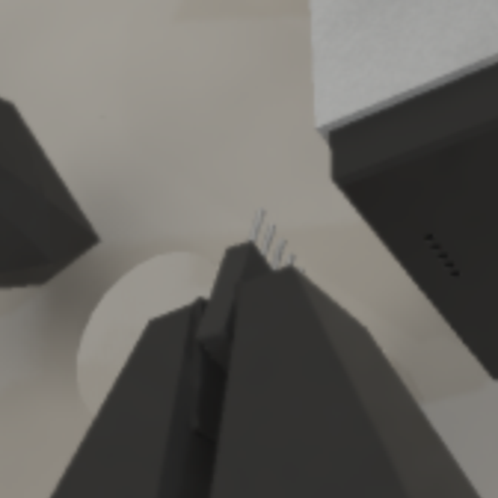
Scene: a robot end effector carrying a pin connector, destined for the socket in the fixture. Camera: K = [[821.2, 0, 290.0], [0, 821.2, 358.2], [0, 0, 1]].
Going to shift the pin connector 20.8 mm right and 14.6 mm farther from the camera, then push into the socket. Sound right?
Not yet. Swing the pin connector's back end 10° right and 14° farther from the camera, pivoting on its leading end. Then make that move, and push it straight in.
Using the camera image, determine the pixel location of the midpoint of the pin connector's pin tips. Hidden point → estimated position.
(281,241)
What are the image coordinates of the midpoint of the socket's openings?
(442,256)
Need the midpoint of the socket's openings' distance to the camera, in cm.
11.8 cm
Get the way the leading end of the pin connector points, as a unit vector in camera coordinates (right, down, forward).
[0.18, -0.75, 0.64]
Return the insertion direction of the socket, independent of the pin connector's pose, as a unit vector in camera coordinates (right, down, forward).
[-0.02, -0.88, 0.47]
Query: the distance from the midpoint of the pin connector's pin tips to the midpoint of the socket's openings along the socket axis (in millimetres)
5.7
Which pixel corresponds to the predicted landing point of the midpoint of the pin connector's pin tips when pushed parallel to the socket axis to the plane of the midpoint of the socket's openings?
(281,205)
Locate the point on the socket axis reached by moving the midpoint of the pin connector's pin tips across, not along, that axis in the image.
(446,291)
